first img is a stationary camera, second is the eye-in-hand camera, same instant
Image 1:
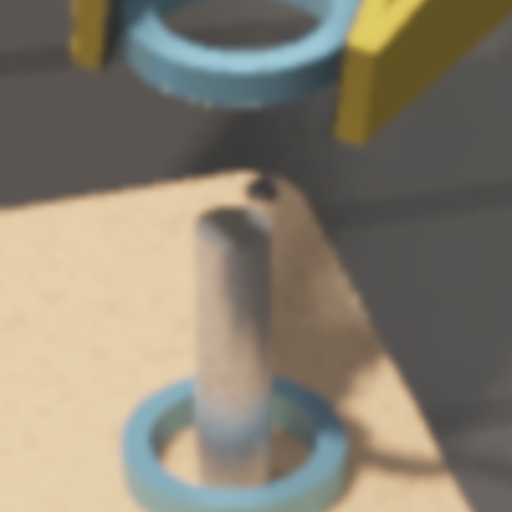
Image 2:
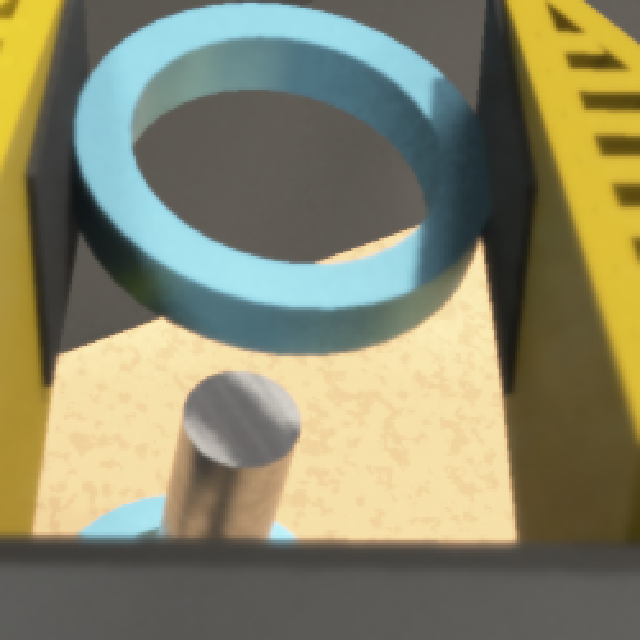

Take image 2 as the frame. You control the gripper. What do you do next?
It's lined up and straight, so slide it straight on.
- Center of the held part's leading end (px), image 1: (242,42)
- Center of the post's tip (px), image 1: (231,226)
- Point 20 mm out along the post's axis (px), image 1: (230,85)
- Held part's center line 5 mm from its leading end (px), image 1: (242,5)
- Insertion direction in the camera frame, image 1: [-0.02, 0.78, 0.62]
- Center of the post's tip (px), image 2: (242,418)
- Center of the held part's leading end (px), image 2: (276,196)
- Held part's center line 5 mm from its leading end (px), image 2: (288,145)
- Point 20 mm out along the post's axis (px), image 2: (282,252)
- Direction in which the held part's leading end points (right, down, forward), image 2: [-0.18, 0.67, 0.72]
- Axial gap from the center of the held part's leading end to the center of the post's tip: 26 mm
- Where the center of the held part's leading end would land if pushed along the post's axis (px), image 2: (224,420)
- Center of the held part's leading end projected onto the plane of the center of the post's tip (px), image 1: (244,226)
